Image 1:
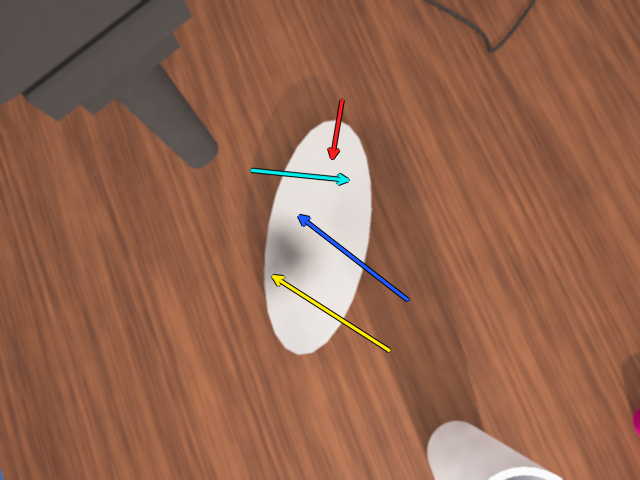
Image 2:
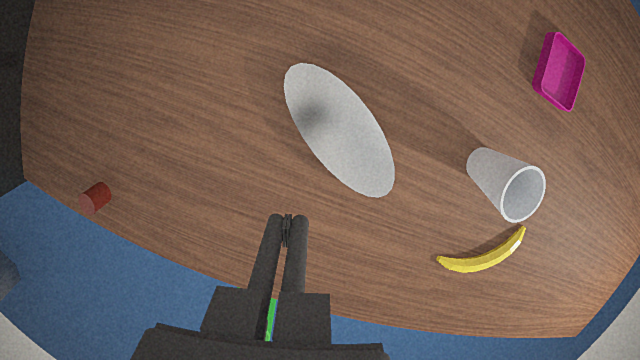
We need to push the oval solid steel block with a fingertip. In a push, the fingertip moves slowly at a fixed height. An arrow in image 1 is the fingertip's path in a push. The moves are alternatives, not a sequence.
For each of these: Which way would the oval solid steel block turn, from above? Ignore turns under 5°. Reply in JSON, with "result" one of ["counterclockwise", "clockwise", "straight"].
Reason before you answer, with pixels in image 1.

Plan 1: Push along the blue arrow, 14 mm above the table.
Center of mass: [318, 234]
Path: [407, 299] to [300, 216]
Looking along the push, its line passes 2 mm right of the center of mass.
That leaves almost no lever to turn it.
Answer: {"result": "straight"}

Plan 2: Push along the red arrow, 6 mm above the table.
Center of mass: [318, 234]
Path: [342, 100] to [332, 157]
The line of the push goes through the center of mass.
That leaves almost no lever to turn it.
Answer: {"result": "straight"}
